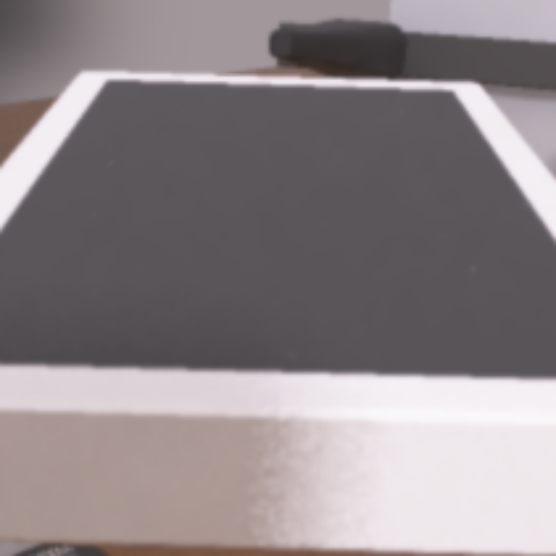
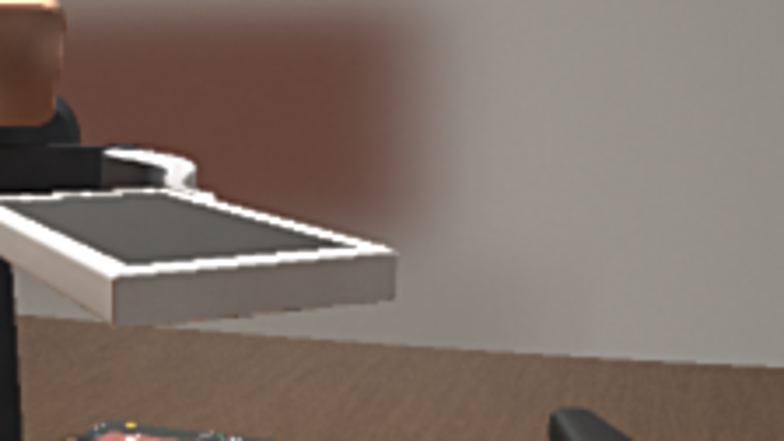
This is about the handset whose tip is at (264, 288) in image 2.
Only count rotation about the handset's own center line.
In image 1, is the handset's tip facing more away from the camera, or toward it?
Away
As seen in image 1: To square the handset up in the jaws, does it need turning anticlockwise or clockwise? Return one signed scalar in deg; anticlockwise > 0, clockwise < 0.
2
